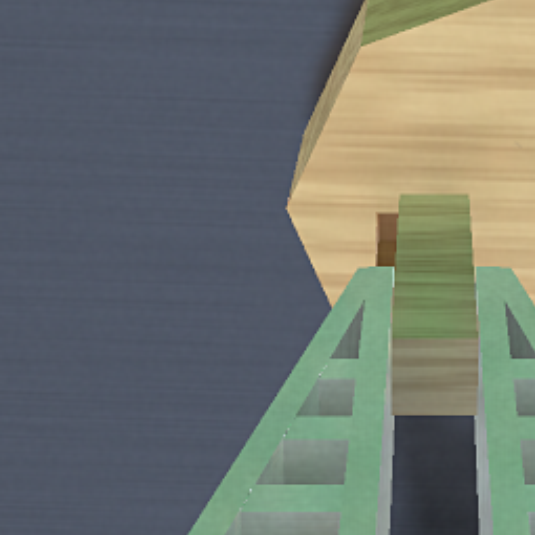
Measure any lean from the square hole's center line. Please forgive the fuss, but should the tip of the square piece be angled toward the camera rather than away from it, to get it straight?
Yes
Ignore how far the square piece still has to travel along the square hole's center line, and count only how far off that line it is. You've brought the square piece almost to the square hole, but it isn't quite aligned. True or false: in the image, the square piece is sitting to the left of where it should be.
False
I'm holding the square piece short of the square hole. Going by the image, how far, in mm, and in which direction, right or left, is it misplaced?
3 mm, right
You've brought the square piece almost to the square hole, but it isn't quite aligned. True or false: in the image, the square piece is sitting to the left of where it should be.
False
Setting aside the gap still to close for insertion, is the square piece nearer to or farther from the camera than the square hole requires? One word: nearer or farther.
nearer
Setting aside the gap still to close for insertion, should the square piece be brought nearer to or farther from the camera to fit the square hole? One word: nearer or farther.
farther
